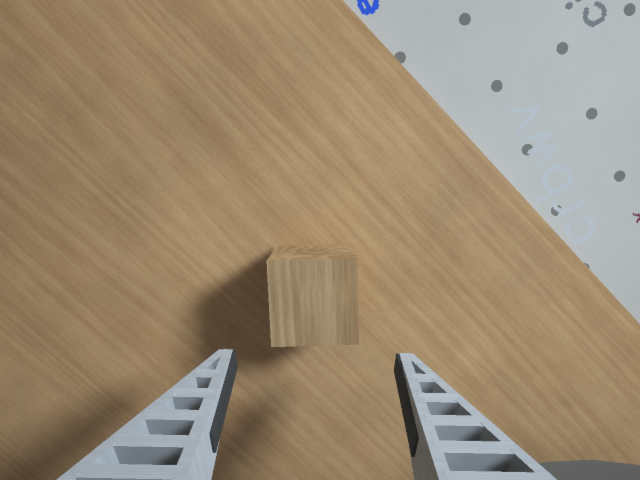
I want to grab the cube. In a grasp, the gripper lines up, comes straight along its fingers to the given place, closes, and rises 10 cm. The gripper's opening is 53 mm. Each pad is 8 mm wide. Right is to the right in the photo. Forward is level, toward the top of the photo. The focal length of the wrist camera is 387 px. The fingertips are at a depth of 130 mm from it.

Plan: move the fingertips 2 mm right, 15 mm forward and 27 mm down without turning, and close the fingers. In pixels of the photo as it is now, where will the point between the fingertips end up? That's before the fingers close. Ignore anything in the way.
(322, 294)

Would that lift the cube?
Yes
